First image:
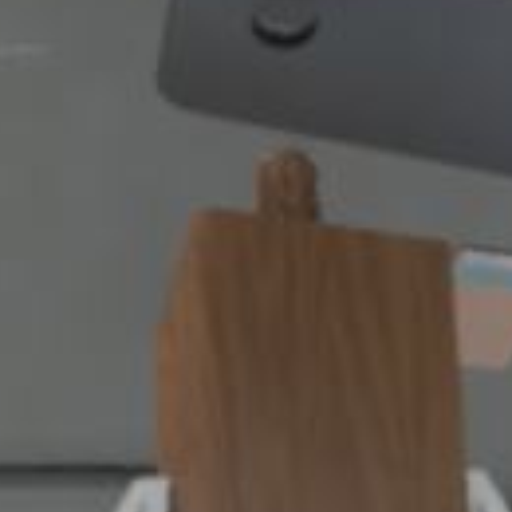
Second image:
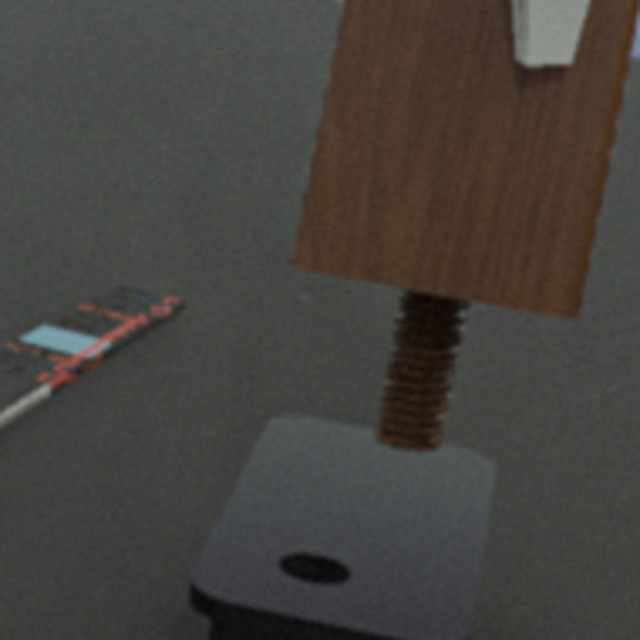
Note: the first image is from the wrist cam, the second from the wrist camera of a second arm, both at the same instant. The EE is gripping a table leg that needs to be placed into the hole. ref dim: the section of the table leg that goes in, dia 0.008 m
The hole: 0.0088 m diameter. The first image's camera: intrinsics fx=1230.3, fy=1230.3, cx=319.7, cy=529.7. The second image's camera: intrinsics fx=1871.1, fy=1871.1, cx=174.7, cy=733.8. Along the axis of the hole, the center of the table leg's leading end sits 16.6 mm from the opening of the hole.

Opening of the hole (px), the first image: [284, 22]
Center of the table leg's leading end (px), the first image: [286, 167]
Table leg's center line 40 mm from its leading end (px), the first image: [303, 448]
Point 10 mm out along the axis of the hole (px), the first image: [284, 83]
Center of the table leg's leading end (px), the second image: [406, 441]
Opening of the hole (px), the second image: [315, 568]
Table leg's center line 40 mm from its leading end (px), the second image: [480, 74]
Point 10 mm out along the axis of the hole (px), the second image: [330, 489]
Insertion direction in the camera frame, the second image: [-0.14, 0.86, 0.49]
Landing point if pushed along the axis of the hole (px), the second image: [378, 574]
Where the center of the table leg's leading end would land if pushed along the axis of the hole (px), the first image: [287, 67]

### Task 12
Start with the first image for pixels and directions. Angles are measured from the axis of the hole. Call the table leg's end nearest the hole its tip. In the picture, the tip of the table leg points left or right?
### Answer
left

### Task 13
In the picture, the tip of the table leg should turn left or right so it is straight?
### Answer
right

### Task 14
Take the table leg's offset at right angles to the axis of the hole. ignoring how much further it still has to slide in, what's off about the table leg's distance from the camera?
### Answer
it's too far

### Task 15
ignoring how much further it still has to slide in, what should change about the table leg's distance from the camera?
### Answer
make it closer
